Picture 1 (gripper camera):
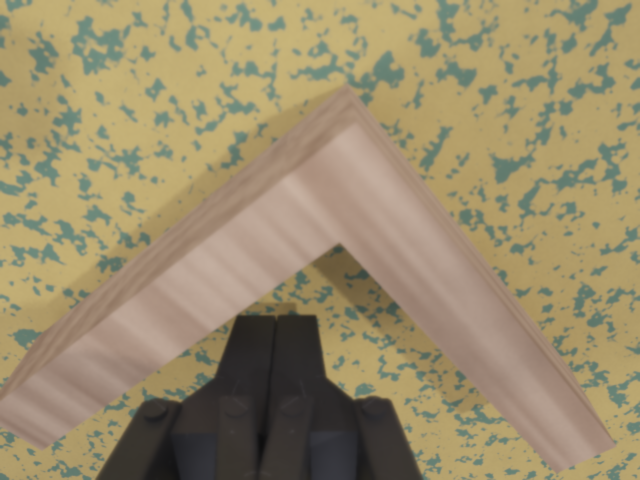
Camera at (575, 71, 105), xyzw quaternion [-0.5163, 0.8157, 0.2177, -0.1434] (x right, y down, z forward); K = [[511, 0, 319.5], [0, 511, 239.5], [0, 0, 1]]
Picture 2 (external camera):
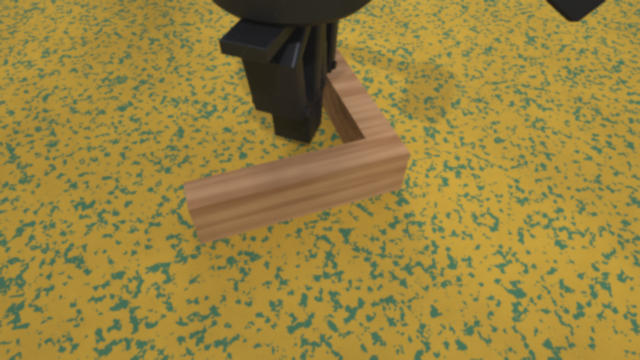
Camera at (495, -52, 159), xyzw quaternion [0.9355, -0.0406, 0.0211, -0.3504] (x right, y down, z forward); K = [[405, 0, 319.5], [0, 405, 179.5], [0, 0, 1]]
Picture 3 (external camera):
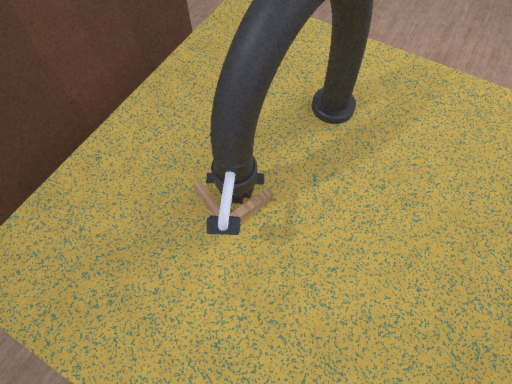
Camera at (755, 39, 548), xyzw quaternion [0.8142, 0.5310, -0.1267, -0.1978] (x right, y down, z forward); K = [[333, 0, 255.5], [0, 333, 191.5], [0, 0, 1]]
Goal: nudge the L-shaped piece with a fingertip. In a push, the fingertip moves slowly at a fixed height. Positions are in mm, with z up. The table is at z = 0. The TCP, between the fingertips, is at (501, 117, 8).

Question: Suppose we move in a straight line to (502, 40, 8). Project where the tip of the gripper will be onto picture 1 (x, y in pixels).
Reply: (590, 224)

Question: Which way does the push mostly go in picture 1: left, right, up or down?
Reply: right

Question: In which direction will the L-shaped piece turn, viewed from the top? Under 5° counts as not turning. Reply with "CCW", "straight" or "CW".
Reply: CCW

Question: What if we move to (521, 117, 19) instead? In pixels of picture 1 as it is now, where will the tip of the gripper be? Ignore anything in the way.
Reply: (230, 315)

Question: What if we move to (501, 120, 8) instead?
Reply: (265, 351)
